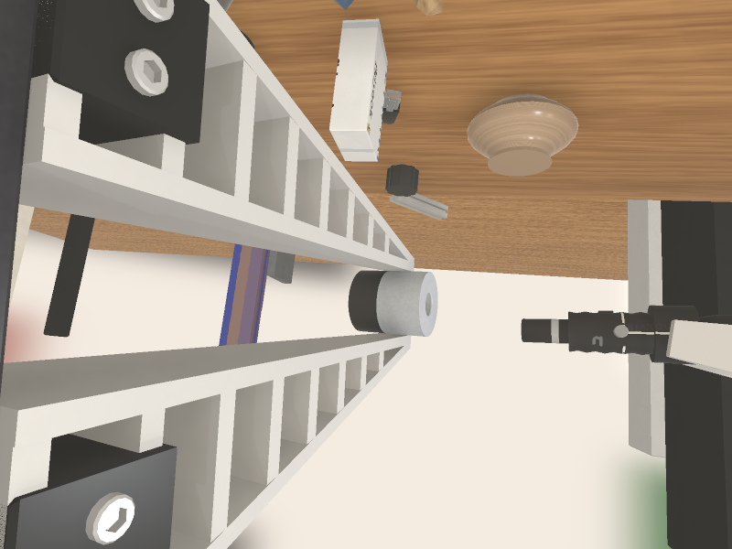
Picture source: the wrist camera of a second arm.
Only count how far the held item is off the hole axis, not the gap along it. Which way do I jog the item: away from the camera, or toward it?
toward
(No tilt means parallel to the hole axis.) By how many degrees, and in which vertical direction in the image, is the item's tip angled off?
3° down
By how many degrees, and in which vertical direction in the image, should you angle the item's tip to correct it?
3° up
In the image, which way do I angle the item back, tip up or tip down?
Tip up
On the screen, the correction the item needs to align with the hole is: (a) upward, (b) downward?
(a) upward
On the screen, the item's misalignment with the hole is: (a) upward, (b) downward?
(b) downward
